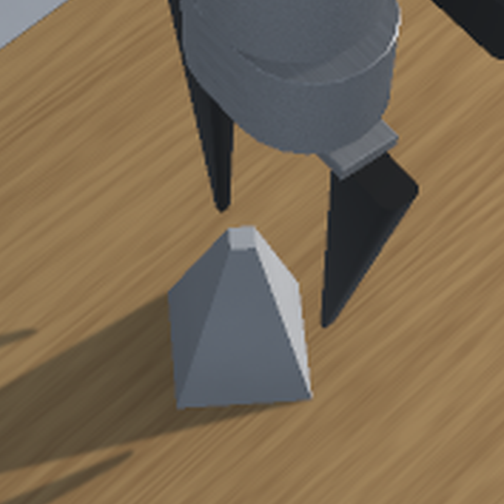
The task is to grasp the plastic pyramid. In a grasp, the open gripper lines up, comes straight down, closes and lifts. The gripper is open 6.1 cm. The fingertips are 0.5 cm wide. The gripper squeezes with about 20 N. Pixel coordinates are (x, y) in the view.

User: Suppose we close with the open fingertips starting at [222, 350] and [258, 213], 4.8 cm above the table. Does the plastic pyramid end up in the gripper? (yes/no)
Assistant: yes
